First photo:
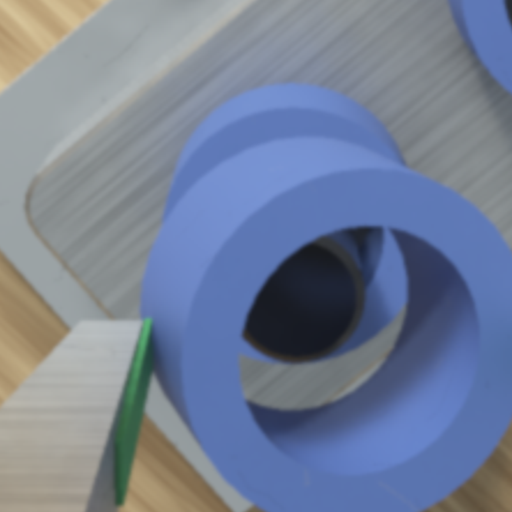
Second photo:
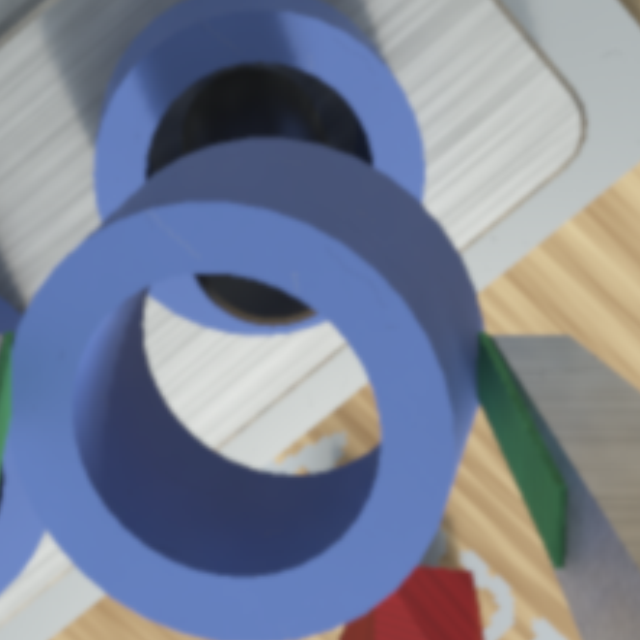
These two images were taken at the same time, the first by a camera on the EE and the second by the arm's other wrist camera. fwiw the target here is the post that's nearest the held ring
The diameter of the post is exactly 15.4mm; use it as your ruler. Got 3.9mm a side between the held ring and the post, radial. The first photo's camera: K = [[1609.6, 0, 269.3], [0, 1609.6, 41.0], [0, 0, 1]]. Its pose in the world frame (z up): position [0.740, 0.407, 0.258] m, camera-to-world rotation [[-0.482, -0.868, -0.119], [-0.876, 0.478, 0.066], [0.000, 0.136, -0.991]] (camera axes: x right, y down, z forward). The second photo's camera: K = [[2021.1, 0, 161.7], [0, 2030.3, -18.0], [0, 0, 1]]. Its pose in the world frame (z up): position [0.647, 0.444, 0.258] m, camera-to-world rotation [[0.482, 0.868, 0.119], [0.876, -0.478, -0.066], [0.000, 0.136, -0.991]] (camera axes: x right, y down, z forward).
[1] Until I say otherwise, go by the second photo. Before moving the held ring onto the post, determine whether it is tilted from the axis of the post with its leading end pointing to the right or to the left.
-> Right
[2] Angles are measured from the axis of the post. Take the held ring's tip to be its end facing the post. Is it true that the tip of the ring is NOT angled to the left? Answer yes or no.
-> yes
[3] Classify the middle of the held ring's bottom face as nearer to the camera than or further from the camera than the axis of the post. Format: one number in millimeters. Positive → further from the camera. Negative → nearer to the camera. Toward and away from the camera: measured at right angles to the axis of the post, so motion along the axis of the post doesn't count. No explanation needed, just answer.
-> 4.0
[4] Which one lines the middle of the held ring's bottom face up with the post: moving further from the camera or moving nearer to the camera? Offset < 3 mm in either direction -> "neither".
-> Nearer
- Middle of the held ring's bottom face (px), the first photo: (301, 299)
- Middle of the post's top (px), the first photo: (296, 299)
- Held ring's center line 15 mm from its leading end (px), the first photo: (347, 338)
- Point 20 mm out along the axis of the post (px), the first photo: (299, 359)
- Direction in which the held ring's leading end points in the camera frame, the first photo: [-0.27, -0.09, 0.96]
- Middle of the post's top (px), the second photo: (274, 245)
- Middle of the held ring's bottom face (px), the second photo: (280, 338)
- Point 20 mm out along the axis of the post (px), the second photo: (288, 313)
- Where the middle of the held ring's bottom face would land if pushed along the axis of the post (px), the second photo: (271, 290)
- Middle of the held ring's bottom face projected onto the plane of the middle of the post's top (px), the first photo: (298, 262)
